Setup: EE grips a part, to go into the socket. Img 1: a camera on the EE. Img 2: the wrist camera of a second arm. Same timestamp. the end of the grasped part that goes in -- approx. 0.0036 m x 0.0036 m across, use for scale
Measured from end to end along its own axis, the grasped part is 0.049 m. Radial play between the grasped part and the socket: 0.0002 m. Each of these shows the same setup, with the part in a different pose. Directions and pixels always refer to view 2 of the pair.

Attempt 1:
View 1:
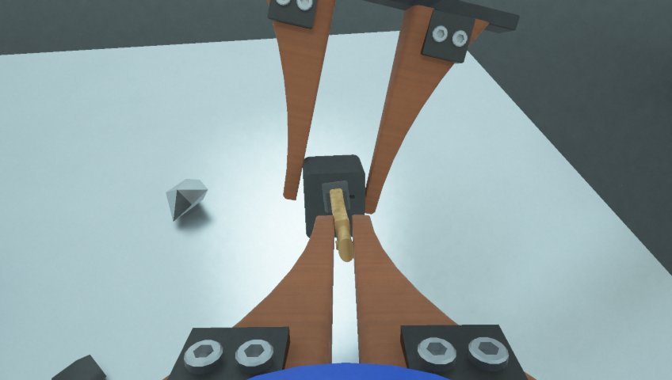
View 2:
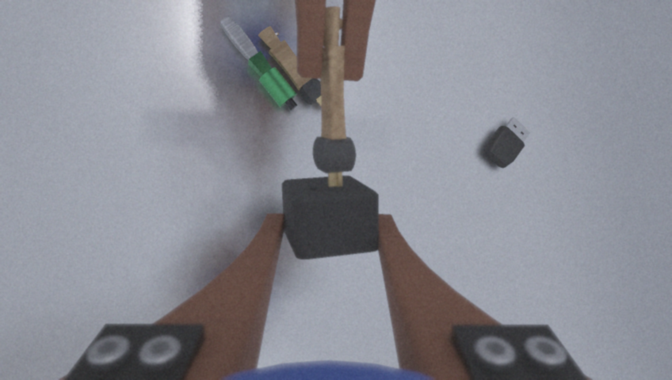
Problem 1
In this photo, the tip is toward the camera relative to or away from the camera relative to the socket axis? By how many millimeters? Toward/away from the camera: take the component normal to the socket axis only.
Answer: Toward, 4.5 mm
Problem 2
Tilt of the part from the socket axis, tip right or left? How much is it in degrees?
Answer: Left, 0.1 degrees
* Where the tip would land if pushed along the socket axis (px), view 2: [334, 191]
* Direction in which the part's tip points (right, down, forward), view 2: [0.02, 0.97, 0.22]
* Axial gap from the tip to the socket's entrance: 1.7 mm

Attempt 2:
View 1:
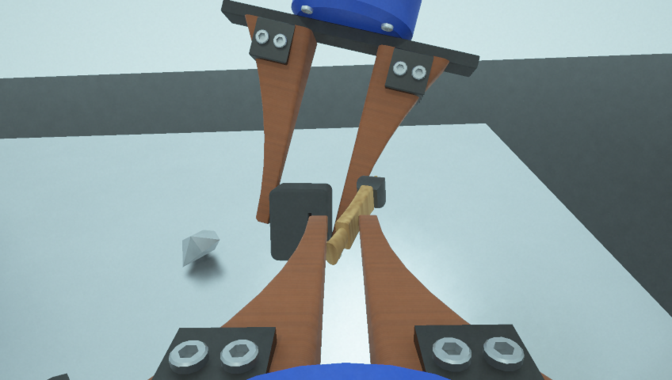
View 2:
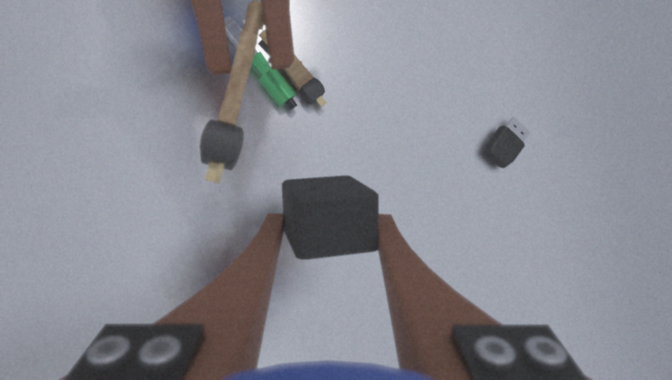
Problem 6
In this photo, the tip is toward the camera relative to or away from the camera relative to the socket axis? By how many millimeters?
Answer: Toward, 19.8 mm
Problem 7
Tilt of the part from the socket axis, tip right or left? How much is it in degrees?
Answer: Left, 15.9 degrees
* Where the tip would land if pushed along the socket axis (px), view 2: [214, 211]
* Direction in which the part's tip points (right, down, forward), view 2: [-0.19, 0.96, -0.21]
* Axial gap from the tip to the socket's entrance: 7.7 mm
